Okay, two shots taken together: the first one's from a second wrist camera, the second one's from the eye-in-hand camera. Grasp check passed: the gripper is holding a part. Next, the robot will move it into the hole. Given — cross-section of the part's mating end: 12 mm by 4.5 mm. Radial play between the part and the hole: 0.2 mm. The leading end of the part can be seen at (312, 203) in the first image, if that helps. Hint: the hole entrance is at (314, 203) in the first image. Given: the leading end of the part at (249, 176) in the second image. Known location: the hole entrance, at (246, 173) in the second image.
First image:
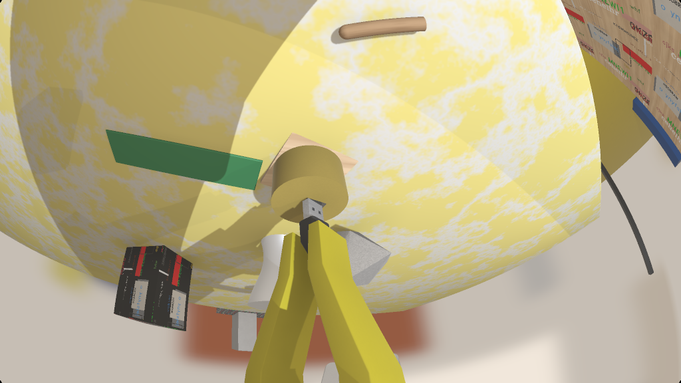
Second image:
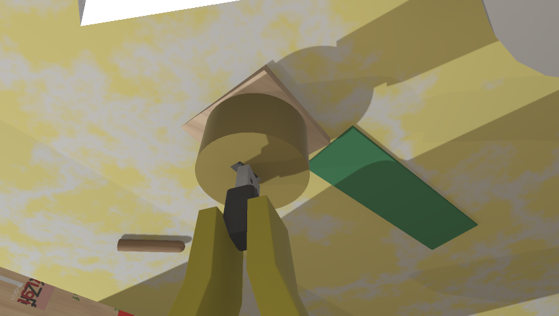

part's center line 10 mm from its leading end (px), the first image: (313, 219)
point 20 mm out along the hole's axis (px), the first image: (317, 234)
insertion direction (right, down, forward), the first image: [-0.14, -0.77, 0.63]
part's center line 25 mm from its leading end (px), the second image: (244, 229)
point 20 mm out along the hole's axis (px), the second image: (241, 217)
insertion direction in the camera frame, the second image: [0.01, -0.68, 0.73]
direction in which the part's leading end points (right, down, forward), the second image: [-0.01, -0.62, 0.78]
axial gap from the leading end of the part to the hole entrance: 0.6 mm
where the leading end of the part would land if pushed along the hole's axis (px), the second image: (249, 175)
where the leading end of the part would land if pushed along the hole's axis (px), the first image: (312, 202)
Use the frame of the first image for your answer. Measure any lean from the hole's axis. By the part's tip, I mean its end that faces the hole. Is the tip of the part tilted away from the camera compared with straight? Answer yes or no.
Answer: no
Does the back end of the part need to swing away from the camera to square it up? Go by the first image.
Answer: No
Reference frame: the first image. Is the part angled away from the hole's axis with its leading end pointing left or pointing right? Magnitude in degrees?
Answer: 0°
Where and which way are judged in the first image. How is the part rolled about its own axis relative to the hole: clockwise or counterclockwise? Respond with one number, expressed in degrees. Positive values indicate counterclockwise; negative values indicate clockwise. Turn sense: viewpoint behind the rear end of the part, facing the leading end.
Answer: -20
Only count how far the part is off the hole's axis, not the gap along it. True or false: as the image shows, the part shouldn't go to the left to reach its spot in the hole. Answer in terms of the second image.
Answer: False
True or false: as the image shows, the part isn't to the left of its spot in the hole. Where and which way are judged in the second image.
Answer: True
